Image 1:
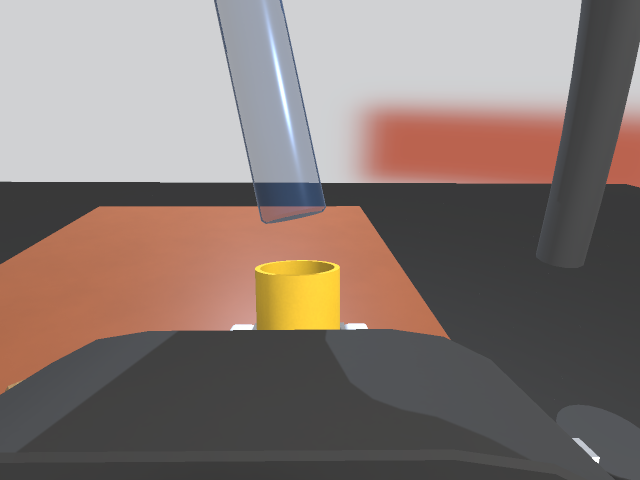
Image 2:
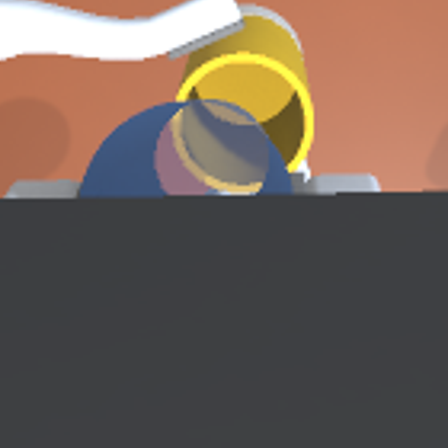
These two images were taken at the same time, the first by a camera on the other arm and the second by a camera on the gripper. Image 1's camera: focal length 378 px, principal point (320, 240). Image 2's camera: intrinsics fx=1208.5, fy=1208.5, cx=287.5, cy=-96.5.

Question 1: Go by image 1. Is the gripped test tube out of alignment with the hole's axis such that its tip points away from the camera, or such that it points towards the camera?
towards
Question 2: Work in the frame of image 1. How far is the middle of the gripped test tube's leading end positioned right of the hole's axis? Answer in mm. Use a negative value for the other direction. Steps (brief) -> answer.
Tip at (294, 217), hole at (297, 267)
Gap along the axis ≈ 16.8 mm
Pushed straight in, it lands at (295, 270)
Its miss has a component of 2.3 px left
Scale that way ≈ 3.09 px/mm
Offset = 2.3 / 3.09 = 0.7 mm
So: -0.7
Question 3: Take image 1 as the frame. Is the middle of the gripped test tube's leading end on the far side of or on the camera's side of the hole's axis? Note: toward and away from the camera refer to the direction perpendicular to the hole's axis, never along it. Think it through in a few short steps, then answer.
Image 1: tip at (294, 217), hole at (297, 267)
Image 2: tip at (212, 156), hole at (242, 123)
Let g be the gap along the axis, d the offset away from image 1's camera, and s the offset to the right in image 1
s ≈ -0.8 mm
In image 1 it looks 15.4 mm out along the axis: 0.98 g + 0.18 d = 15.4
In image 2 it looks -5.2 mm across the axis (right is positive): 0.86 d + 0.51 s = -5.2
Solving: g = 16.7 mm, d = -5.6 mm
So: camera's side
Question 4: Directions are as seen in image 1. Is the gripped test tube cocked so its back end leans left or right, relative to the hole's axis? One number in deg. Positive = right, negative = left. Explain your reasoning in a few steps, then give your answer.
Tip at (294, 217)
50 mm back along its center line: (260, 60)
If it were straight, that would be at (291, 48)
The difference has a component of 31.7 px left
At about 3.31 px/mm, that's 31.7 / 3.31 = 9.6 mm
Its back end leans asin(9.6 / 50) = 11° that way, so its tip points right
So: -11
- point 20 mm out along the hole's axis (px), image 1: (296, 206)
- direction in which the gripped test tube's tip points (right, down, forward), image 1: [0.21, 0.98, 0.01]
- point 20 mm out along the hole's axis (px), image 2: (241, 151)
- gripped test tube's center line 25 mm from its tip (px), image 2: (208, 164)
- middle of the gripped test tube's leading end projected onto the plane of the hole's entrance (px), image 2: (215, 133)
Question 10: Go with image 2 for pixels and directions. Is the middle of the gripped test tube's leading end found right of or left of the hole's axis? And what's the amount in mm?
5.3 mm left
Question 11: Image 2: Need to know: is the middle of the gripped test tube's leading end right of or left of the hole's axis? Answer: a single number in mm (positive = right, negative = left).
-5.3
